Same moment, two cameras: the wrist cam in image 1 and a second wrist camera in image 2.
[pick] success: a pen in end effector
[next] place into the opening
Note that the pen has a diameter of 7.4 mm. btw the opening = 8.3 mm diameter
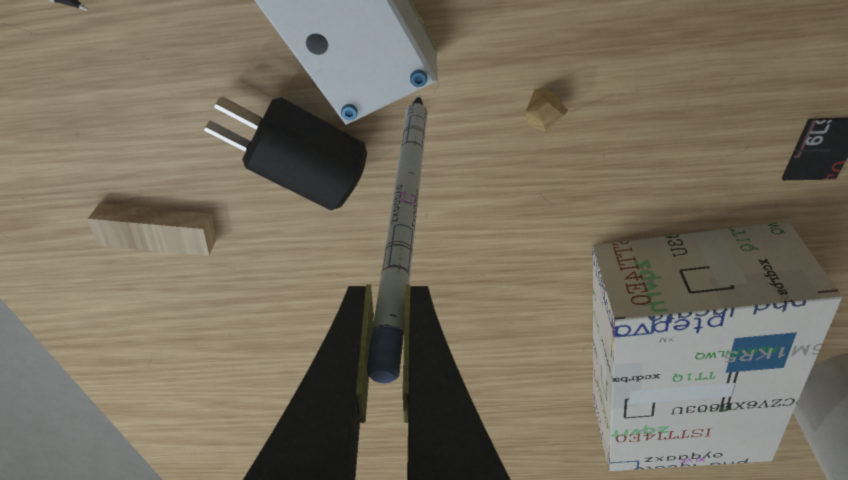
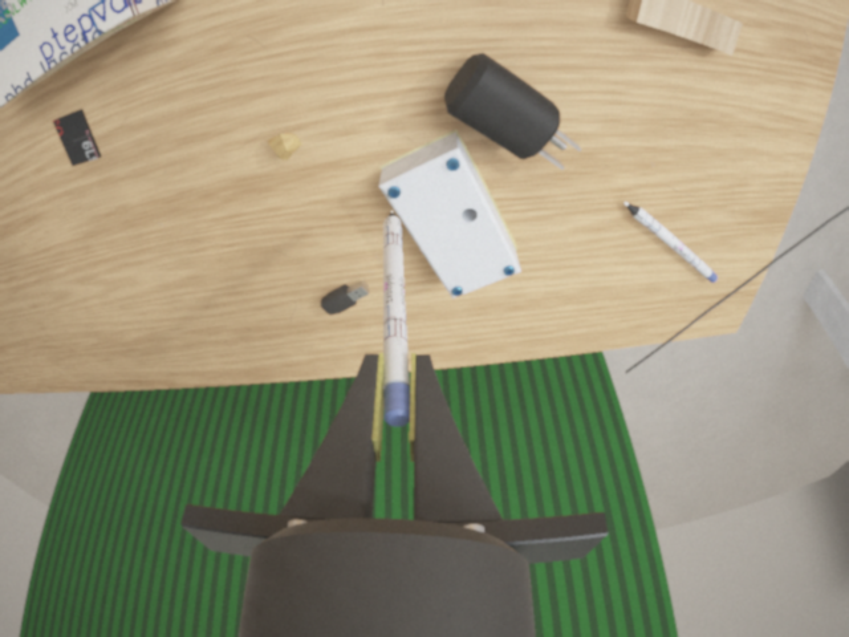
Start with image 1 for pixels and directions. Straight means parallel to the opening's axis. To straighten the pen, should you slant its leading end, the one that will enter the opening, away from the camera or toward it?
away
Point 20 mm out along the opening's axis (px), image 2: [473, 237]
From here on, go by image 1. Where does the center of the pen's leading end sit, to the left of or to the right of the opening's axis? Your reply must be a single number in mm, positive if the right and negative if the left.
38.6
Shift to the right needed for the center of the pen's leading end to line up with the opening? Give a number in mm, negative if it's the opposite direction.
-38.6
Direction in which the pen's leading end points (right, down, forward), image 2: [-0.07, -0.67, 0.74]
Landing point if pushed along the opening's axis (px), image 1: [419, 72]
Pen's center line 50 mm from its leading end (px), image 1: [407, 187]
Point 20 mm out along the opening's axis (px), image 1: [309, 71]
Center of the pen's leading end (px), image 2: [391, 211]
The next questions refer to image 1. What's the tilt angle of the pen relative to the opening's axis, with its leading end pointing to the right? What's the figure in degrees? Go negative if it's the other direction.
4
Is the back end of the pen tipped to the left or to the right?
left
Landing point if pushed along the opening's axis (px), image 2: [393, 195]
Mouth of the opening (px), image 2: [469, 215]
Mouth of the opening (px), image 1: [317, 44]
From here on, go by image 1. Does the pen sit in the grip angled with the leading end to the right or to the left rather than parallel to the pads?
Right
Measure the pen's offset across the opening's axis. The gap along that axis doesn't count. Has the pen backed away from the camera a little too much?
Yes
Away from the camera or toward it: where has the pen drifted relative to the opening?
Away from it
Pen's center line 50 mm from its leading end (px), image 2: [393, 277]
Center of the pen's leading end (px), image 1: [419, 95]
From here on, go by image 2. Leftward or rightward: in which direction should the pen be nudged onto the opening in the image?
Rightward
